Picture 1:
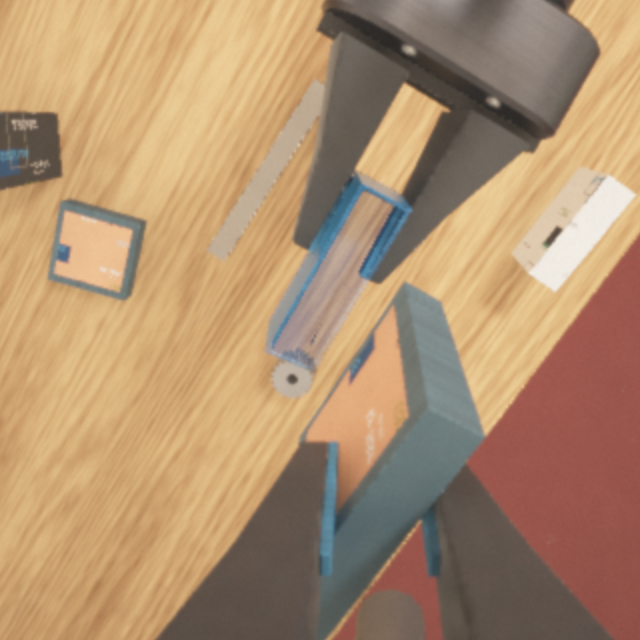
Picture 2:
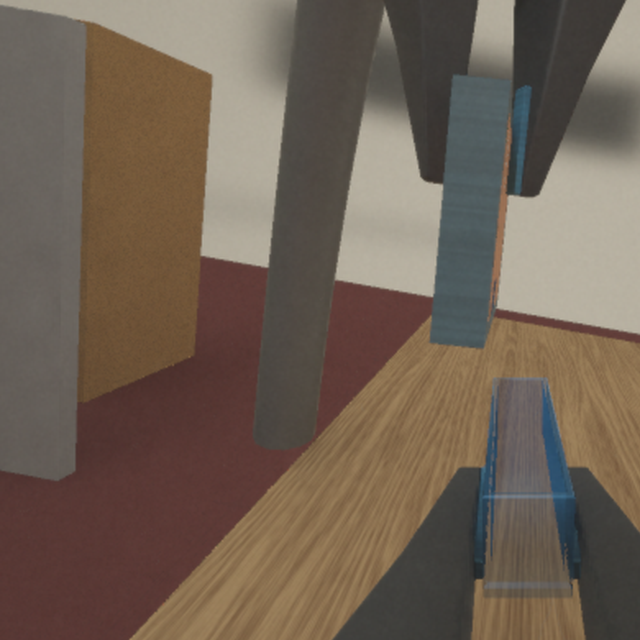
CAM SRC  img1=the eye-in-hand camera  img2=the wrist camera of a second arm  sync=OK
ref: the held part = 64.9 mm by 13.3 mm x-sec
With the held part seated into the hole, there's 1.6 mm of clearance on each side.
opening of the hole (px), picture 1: (336, 283)
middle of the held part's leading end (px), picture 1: (367, 371)
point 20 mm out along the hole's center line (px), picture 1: (340, 308)
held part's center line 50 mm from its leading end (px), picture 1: (369, 490)
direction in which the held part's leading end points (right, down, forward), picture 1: [0.01, -0.28, 0.96]
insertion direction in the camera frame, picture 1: [-0.10, -0.29, 0.95]
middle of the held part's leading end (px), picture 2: (471, 320)
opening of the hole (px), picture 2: (523, 420)
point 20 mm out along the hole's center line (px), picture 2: (523, 354)
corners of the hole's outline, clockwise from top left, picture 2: (498, 378), (542, 378), (565, 491), (490, 491)
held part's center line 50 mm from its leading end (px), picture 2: (486, 158)
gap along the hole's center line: 27 mm
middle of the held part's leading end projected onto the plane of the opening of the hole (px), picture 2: (472, 403)
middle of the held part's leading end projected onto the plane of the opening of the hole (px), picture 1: (358, 329)
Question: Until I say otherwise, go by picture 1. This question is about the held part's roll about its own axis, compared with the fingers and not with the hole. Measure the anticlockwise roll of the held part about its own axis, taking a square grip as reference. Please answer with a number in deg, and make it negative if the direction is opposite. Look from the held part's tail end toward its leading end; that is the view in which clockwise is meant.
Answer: -30
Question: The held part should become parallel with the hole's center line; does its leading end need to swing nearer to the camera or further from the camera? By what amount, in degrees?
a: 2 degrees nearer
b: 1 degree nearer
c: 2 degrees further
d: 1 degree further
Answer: a
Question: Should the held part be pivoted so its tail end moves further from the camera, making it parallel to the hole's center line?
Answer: yes
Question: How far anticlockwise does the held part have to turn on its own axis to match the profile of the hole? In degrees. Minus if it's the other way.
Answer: 1
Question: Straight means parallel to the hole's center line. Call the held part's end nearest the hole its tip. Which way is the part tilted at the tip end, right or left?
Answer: Right
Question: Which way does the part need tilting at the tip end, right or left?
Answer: Left
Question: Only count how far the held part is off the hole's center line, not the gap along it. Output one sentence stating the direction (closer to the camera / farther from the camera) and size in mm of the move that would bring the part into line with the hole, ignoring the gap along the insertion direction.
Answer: Move it 20 mm closer to the camera.
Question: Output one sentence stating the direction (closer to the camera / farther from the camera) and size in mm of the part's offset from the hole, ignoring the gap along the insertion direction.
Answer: The part is 20 mm farther from the camera.
